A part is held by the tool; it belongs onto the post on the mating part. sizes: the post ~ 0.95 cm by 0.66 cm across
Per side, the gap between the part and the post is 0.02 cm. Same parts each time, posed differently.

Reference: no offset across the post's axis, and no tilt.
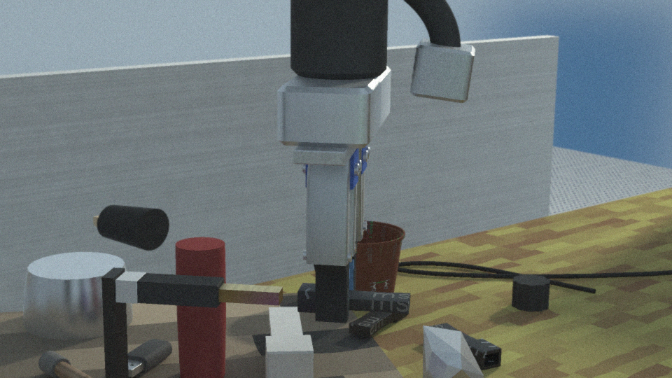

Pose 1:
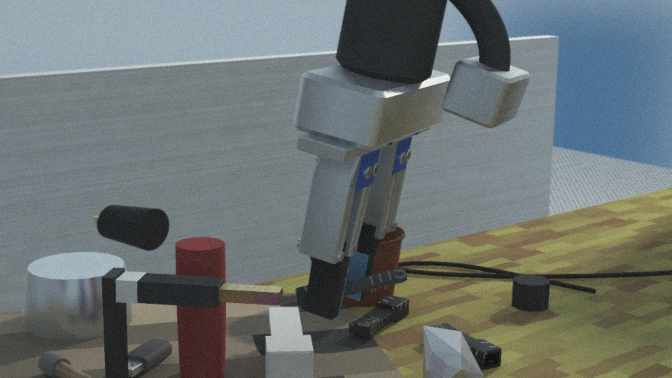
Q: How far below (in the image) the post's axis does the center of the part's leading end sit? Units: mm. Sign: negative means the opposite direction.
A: 1
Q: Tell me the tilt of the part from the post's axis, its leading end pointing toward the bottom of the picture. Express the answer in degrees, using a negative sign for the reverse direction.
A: 17
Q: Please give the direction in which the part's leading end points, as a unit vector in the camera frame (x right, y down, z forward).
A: [-0.97, 0.22, -0.11]
